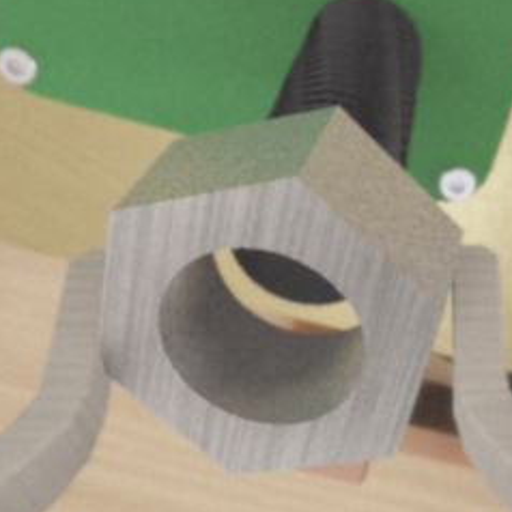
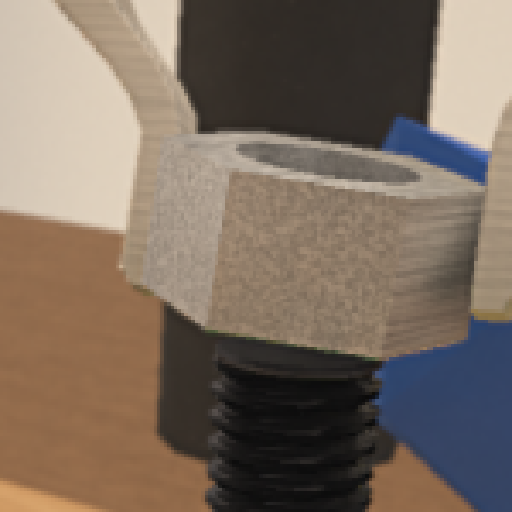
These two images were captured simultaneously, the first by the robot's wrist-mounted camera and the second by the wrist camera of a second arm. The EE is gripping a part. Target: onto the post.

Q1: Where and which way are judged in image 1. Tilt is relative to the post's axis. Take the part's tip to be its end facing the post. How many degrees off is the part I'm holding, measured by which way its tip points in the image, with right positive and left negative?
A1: 5°
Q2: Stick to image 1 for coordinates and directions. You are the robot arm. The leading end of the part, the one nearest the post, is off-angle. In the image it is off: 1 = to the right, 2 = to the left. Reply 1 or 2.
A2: 1
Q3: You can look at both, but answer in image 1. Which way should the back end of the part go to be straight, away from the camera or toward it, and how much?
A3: Toward the camera, 2 degrees.
